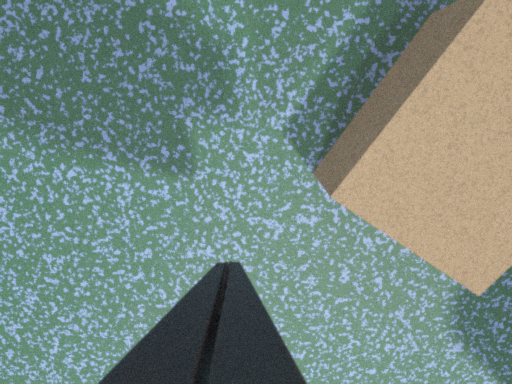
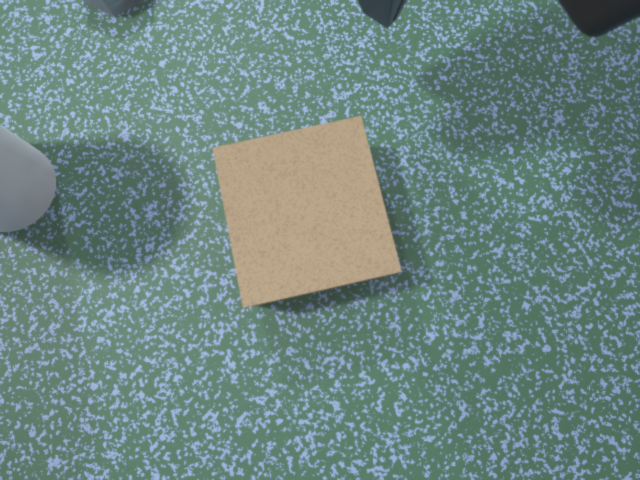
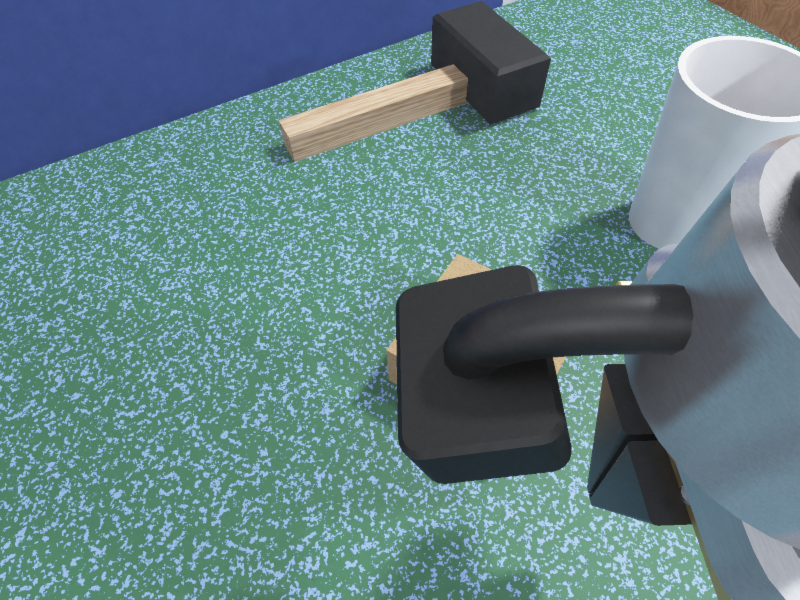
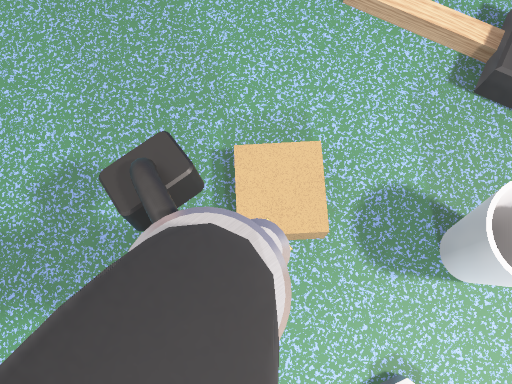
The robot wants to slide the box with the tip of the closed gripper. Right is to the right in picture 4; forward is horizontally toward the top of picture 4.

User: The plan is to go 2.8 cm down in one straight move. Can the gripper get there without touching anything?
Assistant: Yes
